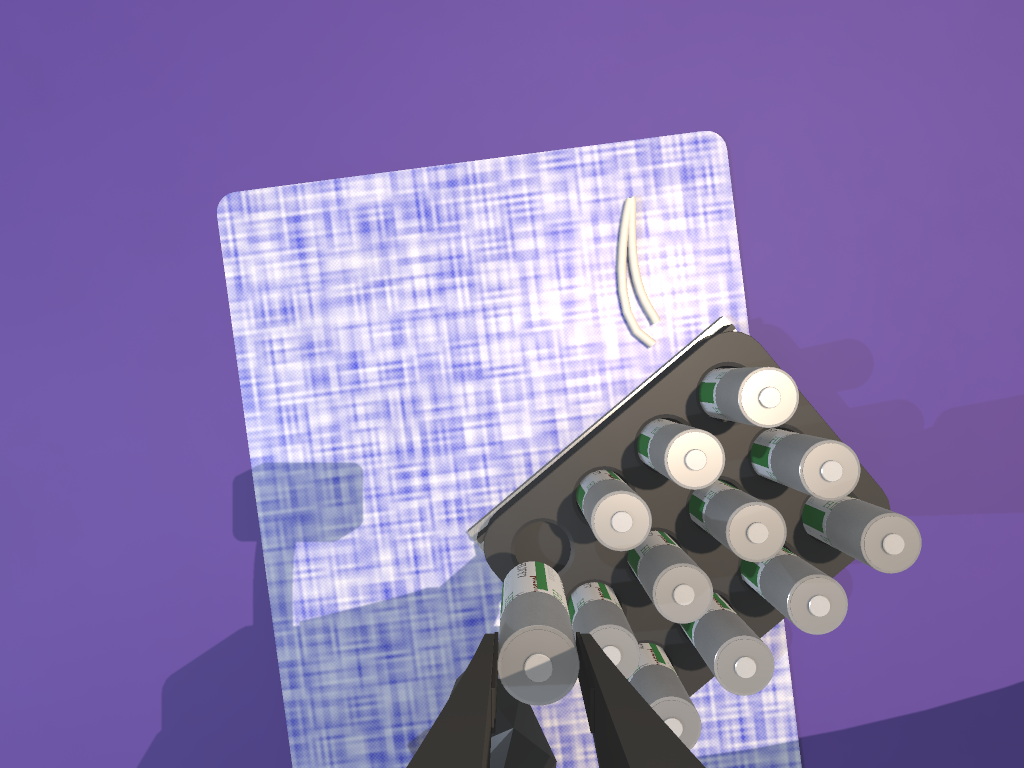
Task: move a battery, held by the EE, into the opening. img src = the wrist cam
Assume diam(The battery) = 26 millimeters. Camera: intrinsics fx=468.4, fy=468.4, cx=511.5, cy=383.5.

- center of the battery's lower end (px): (532, 591)
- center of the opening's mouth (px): (542, 550)
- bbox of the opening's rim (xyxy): [514, 522, 571, 578]
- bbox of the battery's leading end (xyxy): [502, 561, 563, 621]
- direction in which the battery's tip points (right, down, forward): [0.01, -0.03, 1.00]
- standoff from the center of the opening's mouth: 39.4 mm
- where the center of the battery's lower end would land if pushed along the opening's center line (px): (529, 555)
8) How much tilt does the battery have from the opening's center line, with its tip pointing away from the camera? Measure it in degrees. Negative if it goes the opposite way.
-1
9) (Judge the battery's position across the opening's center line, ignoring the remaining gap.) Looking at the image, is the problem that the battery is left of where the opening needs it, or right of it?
It's left of it.
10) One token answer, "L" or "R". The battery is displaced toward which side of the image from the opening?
L
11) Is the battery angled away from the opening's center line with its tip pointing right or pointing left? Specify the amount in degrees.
0°
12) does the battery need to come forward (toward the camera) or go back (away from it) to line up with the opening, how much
forward, 1.9 mm
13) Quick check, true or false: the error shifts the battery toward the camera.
False
